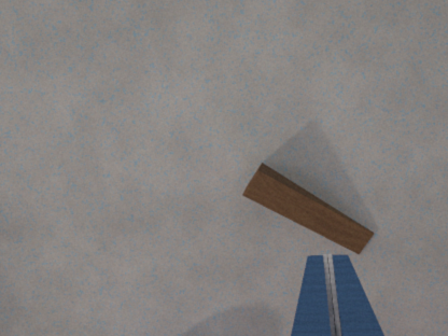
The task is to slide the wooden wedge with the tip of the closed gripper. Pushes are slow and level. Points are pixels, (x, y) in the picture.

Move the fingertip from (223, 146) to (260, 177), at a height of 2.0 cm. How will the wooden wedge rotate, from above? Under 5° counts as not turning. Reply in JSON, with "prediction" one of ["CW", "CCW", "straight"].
{"prediction": "straight"}
